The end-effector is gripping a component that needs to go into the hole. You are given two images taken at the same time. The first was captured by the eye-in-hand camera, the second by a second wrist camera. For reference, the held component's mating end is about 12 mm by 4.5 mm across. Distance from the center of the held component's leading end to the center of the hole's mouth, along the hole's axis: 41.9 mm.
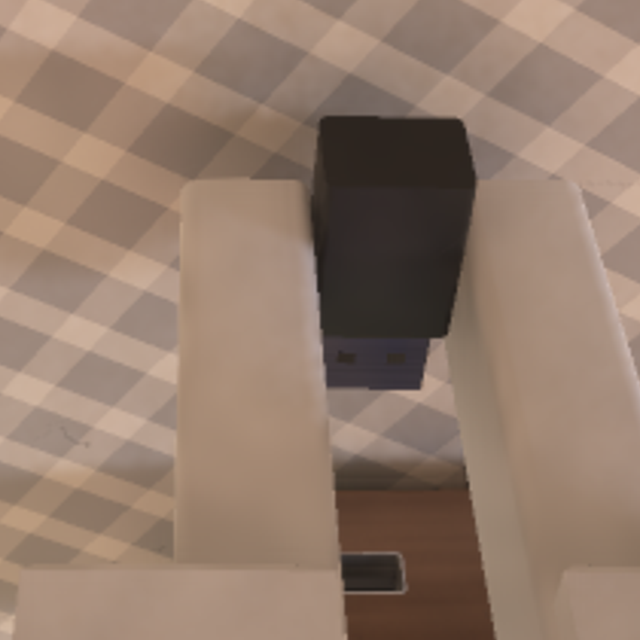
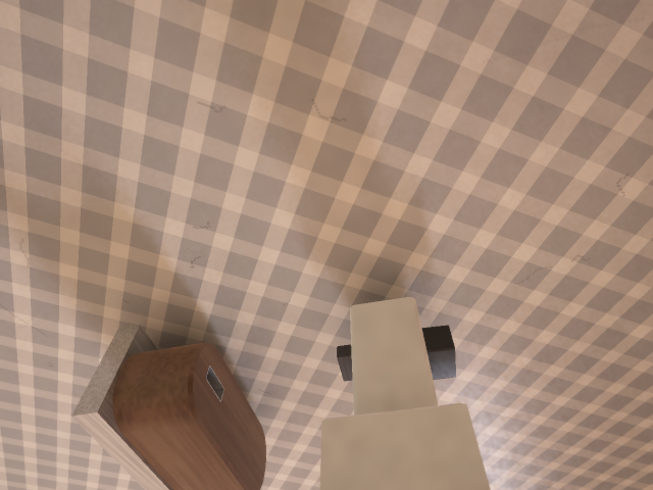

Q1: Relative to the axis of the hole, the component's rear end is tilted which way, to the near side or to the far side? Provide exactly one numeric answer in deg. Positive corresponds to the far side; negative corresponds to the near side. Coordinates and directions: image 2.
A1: 2
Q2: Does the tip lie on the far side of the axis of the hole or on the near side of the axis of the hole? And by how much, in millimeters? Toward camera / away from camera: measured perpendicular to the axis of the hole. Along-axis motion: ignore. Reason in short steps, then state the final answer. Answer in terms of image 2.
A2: Image 2: tip at (340, 364), hole at (215, 383)
Image 1: tip at (364, 372), hole at (354, 573)
Let g be the gap along the axis, d the offset away from image 2's camera, and s the offset downward in image 2
s ≈ -0.6 mm
In image 2 it looks 37.9 mm out along the axis: 0.91 g + 0.42 d = 37.9
In image 1 it looks -0.7 mm across the axis (right is positive): 0.66 d + 0.75 s = -0.7
Solving: g = 41.8 mm, d = -0.4 mm
So: 0.4 mm to the near side
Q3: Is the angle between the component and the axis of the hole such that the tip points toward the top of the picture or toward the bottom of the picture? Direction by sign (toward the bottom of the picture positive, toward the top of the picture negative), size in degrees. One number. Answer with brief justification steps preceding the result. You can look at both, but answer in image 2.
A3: Tip at (340, 364)
30 mm back along its center line: (437, 352)
If it were straight, that would be at (437, 350)
The difference has a component of 2.8 px toward the bottom of the picture
At about 3.43 px/mm, that's 2.8 / 3.43 = 0.8 mm
Its rear end leans asin(0.8 / 30) = 2° that way, so its tip points toward the top of the picture
So: -2
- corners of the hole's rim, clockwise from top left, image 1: (305, 555), (399, 554), (404, 591), (307, 591)
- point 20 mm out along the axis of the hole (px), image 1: (361, 486)
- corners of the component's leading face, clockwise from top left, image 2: (336, 345), (343, 370), (343, 381), (336, 357)
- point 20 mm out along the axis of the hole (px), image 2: (273, 375)
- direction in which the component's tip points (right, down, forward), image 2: [-0.98, 0.15, 0.12]
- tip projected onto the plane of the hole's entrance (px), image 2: (214, 382)
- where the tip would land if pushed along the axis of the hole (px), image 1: (349, 571)
